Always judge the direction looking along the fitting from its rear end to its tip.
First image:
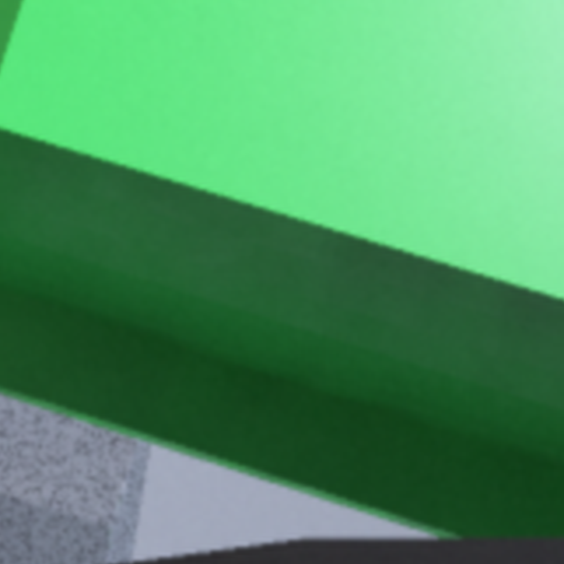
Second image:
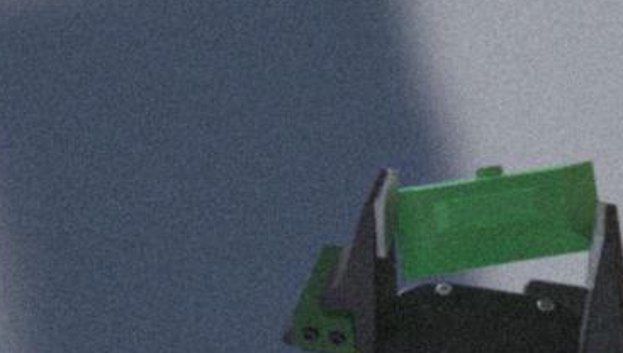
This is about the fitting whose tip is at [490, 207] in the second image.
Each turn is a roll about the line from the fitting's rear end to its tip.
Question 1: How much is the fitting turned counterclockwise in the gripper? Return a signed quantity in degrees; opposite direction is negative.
-17.5
